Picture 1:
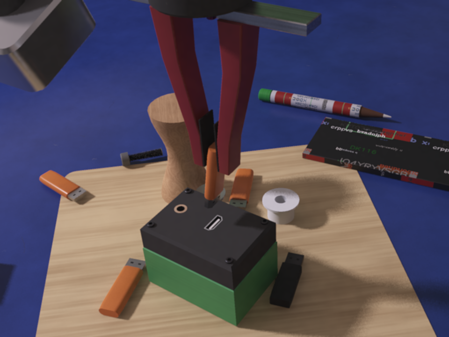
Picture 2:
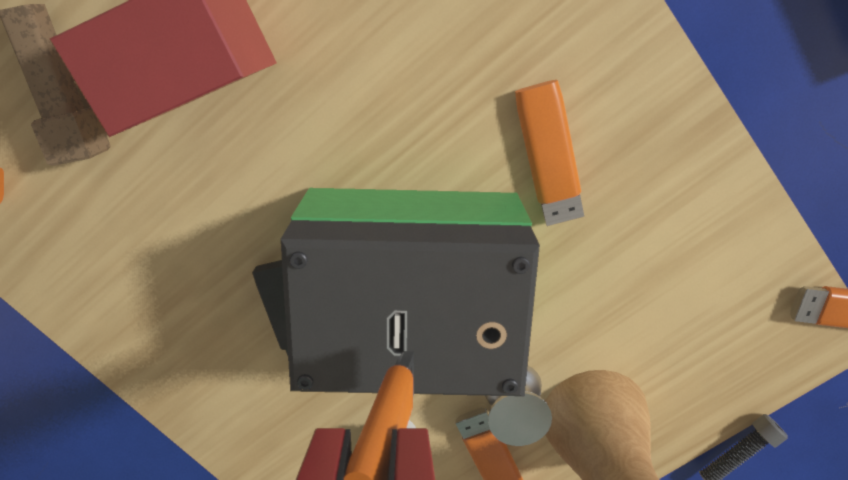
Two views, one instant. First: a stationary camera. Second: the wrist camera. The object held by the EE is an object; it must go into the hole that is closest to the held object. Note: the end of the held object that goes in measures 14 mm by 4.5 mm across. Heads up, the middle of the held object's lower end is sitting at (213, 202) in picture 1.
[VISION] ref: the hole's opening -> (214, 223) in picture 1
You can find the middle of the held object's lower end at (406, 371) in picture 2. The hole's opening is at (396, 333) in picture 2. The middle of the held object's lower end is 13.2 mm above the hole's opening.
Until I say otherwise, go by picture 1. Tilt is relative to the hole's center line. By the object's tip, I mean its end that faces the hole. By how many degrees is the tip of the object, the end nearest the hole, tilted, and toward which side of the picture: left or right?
7° to the left

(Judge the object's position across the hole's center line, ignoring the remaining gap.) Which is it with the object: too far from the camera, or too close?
Too far from the camera, 6 mm.

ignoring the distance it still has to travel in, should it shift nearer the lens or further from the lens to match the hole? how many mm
nearer the lens, 6 mm

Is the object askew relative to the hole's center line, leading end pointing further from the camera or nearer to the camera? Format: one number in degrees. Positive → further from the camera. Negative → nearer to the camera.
7
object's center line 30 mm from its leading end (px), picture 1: (215, 169)
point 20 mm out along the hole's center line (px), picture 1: (212, 200)
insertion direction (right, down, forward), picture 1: [0.06, 0.80, 0.60]
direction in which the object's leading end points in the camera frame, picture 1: [-0.07, 0.73, 0.68]
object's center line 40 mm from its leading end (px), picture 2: (371, 467)
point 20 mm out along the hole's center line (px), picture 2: (393, 370)
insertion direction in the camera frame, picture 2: [0.00, -0.36, 0.93]
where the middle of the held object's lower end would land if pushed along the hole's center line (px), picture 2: (407, 347)
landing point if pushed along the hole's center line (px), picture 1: (214, 217)
